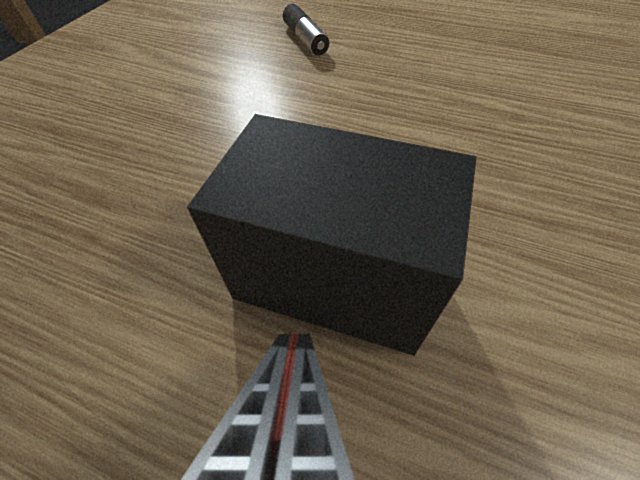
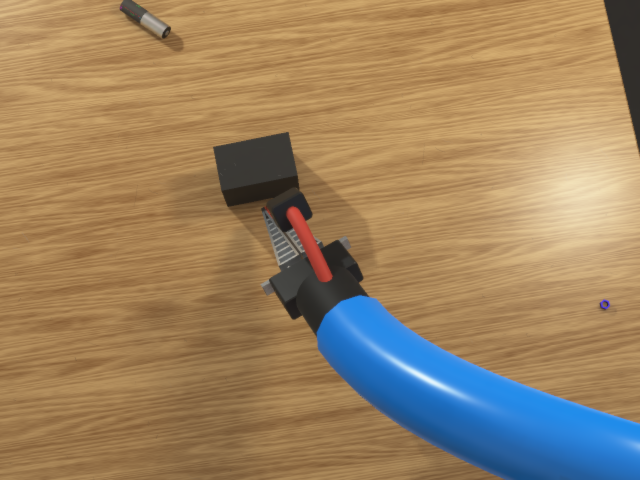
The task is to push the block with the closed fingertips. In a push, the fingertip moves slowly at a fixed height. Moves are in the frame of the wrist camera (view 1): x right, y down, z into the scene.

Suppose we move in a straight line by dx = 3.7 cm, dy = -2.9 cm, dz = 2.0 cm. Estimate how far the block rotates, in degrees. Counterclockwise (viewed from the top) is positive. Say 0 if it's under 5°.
28

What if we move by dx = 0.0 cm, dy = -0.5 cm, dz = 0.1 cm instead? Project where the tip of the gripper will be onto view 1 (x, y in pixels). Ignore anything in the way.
(295, 335)

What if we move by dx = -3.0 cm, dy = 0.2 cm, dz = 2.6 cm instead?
(223, 334)
